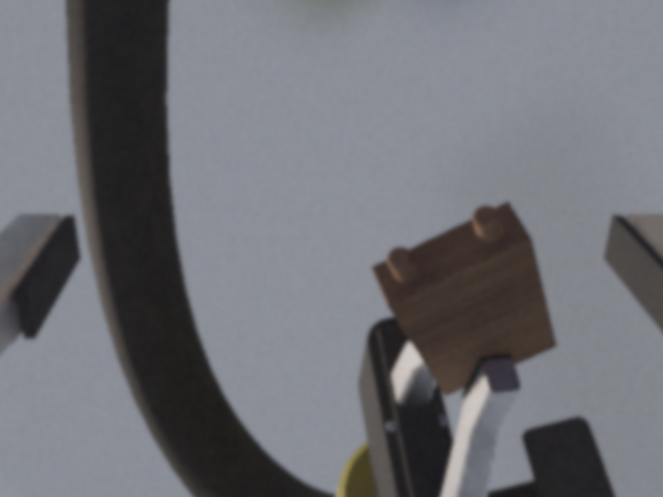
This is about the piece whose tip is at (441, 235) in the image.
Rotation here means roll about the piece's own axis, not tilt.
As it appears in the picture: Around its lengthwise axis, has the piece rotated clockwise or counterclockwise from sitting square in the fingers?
Counterclockwise

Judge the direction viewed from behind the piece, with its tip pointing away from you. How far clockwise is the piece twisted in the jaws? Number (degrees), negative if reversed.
10
